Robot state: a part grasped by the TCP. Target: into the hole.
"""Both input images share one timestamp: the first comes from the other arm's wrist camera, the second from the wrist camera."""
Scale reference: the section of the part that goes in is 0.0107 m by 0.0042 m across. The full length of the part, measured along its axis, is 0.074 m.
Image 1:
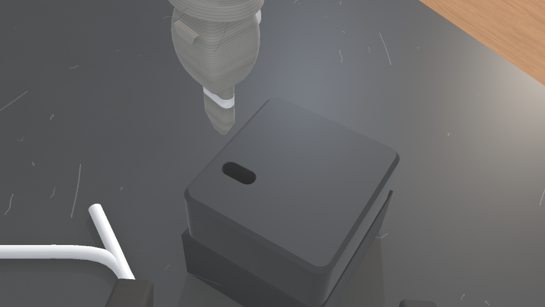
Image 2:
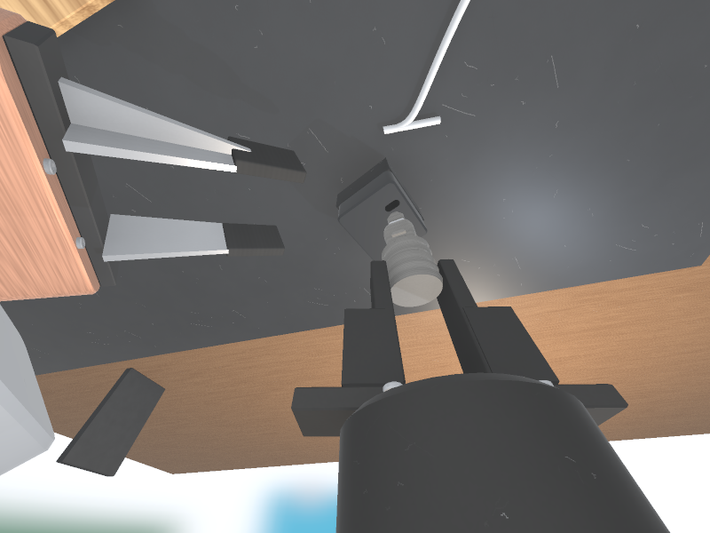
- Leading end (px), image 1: (220, 129)
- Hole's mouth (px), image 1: (238, 172)
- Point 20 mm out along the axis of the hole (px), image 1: (238, 130)
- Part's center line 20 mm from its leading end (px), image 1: (217, 76)
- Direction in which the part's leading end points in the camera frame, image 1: [-0.04, 0.66, 0.75]
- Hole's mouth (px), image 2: (392, 205)
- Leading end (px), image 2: (394, 213)
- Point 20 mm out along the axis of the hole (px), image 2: (395, 218)
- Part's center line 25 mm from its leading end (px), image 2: (399, 232)
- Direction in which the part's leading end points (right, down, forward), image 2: [0.00, -0.63, 0.78]
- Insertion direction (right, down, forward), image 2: [0.00, -0.63, 0.78]
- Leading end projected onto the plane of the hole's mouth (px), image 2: (390, 198)
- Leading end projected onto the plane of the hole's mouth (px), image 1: (222, 182)

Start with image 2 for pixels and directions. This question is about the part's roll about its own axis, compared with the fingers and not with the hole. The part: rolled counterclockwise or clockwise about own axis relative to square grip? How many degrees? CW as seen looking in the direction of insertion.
21° counterclockwise

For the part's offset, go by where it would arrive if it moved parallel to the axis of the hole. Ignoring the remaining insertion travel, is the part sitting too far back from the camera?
No.

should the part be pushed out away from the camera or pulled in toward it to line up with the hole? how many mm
pushed out away from the camera, 6 mm

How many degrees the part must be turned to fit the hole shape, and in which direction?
15° counterclockwise
